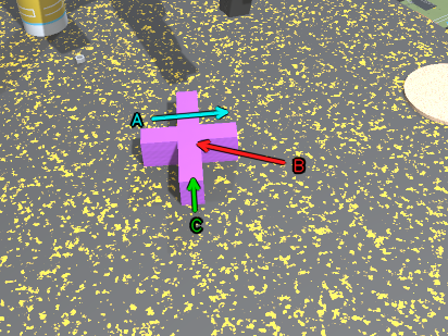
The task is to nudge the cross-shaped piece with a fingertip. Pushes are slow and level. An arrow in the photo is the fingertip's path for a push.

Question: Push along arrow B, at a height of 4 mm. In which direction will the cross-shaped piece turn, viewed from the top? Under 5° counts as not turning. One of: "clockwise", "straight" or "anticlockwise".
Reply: anticlockwise
